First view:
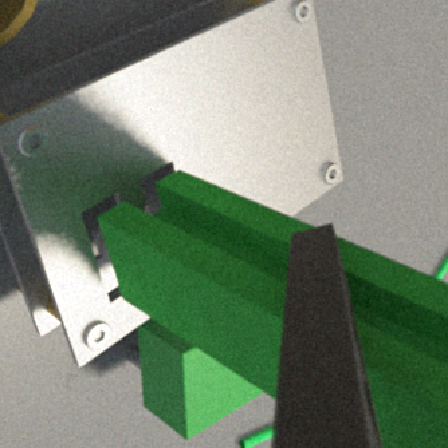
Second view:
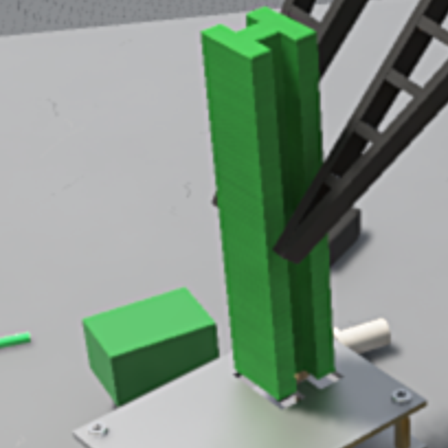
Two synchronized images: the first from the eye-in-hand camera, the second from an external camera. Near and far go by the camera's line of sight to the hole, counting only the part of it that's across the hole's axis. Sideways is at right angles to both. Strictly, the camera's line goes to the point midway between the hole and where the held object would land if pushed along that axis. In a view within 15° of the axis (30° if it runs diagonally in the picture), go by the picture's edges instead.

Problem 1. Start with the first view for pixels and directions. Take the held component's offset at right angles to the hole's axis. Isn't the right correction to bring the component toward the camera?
Yes

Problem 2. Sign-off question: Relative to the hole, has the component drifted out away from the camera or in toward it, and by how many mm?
Out away from the camera, 0.8 mm

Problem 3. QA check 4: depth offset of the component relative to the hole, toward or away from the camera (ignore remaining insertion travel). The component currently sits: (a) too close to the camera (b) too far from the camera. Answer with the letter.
b
